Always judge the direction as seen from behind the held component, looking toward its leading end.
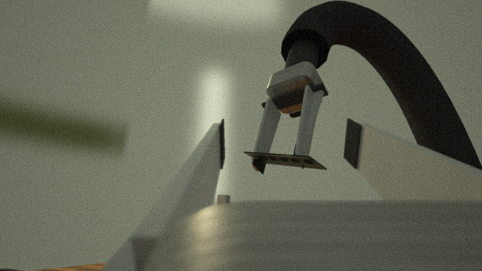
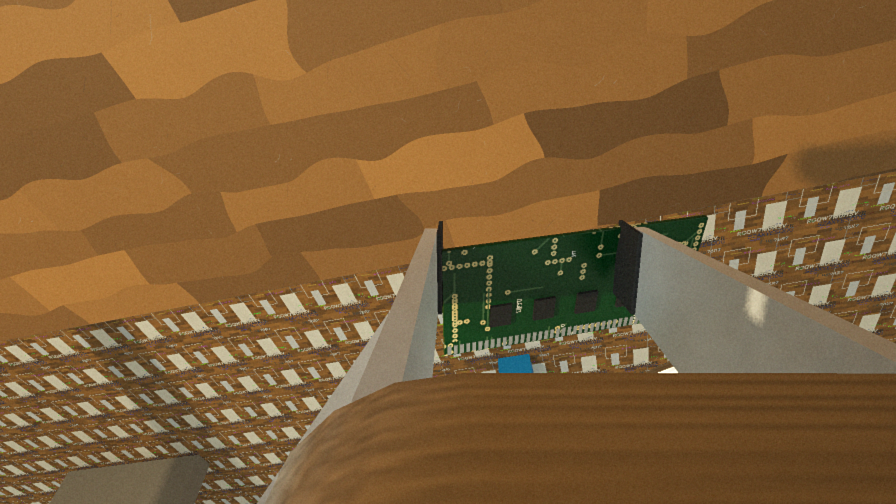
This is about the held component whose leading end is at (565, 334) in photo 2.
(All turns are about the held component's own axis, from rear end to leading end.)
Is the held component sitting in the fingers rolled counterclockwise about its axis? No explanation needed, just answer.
Yes
